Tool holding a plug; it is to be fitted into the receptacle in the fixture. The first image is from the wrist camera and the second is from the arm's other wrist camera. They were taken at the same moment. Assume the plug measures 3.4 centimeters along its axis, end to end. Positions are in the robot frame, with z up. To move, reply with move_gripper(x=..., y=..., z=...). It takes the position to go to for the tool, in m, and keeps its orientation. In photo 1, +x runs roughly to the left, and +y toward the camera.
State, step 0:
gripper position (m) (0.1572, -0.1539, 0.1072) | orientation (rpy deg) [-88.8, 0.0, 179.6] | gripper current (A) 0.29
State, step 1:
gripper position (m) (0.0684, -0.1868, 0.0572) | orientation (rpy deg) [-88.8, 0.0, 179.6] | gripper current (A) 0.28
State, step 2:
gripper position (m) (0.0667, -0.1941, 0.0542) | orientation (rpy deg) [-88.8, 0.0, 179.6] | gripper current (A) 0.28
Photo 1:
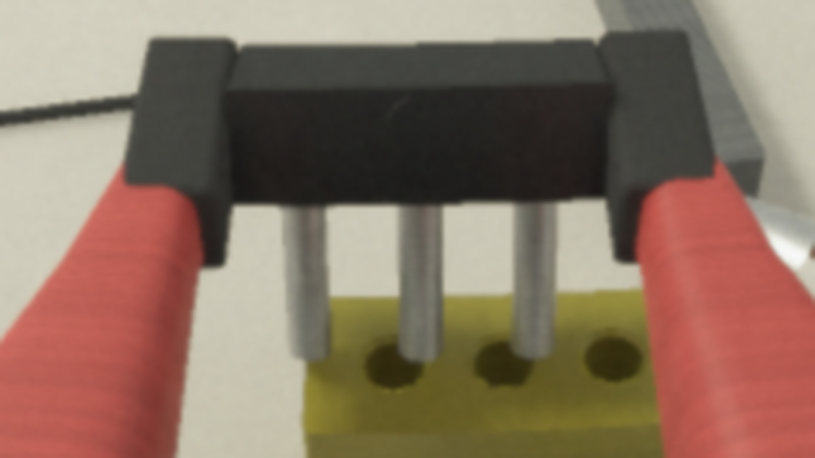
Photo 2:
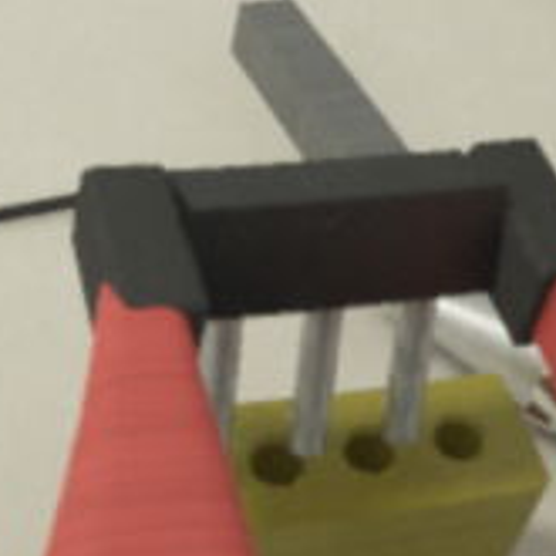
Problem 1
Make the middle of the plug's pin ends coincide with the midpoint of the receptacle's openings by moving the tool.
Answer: move_gripper(x=0.0578, y=-0.1940, z=0.0521)
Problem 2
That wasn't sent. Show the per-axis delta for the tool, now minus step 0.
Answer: (-0.0905, -0.0402, -0.0530)
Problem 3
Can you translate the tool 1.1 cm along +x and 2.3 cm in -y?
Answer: move_gripper(x=0.0777, y=-0.2171, z=0.0542)
